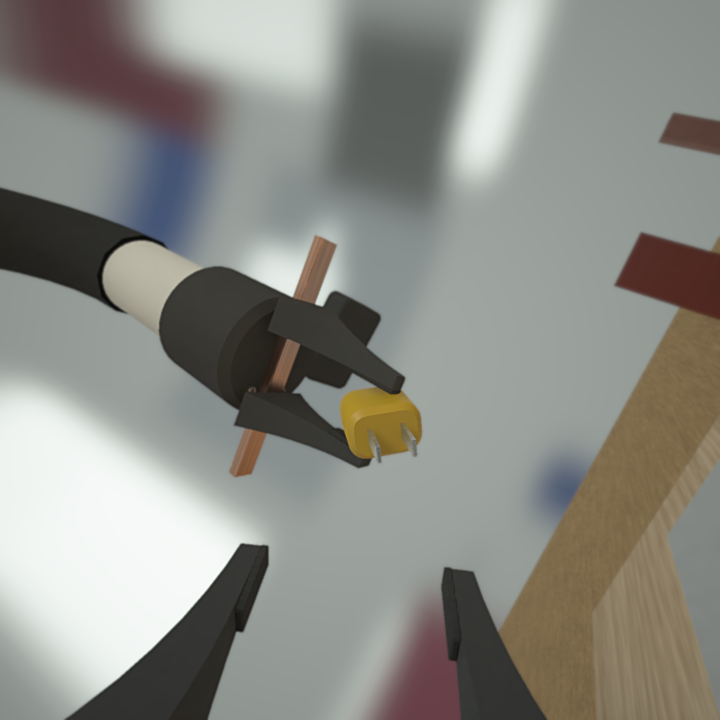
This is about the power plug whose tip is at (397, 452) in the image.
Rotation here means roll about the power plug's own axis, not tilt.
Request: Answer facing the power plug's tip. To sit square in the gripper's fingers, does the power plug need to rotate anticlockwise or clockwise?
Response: clockwise
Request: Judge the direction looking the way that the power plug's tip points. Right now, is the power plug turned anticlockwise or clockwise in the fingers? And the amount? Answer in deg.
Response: 28 degrees clockwise
